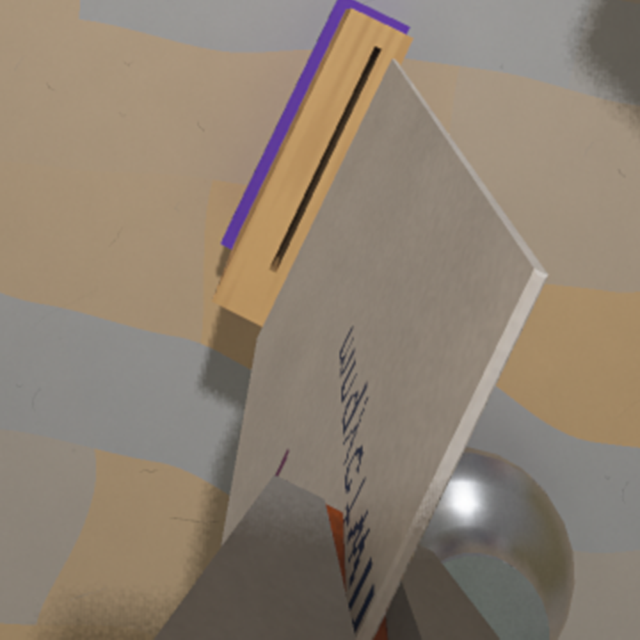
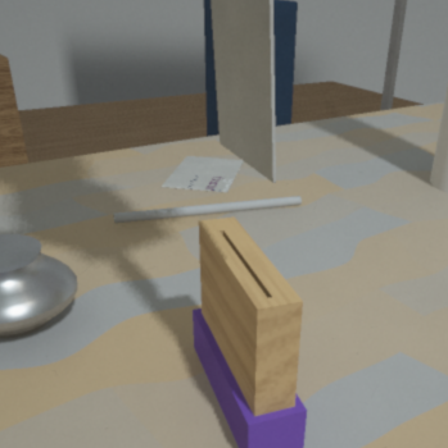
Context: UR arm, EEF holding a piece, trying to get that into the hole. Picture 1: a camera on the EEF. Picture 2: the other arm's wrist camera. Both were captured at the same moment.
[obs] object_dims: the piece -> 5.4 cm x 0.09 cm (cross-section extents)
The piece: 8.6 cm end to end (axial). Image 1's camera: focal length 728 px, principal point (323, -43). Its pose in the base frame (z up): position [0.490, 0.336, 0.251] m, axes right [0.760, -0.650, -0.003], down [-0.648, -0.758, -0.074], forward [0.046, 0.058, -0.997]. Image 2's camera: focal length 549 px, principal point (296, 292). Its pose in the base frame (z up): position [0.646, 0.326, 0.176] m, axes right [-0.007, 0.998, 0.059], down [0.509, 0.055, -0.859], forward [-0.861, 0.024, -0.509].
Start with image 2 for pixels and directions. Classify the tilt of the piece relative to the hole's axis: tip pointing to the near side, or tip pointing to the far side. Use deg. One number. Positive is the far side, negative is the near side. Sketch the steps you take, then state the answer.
If it were straight, the piece would be seen about 73° from end-on
It's seen about 76° from end-on
Its back end leans 76 - 73 = 3° to the far side, so its tip points to the near side
Answer: -3
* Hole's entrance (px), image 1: (325, 158)
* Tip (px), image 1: (326, 198)
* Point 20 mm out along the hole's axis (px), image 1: (326, 178)
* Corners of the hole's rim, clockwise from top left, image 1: (373, 47), (380, 51), (277, 270), (269, 266)
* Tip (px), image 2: (244, 161)
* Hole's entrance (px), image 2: (243, 260)
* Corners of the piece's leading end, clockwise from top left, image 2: (221, 145), (223, 144), (274, 181), (271, 182)
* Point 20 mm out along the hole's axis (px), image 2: (243, 209)
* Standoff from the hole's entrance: 37.0 mm
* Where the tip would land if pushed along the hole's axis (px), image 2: (243, 260)
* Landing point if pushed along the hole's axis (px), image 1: (326, 156)
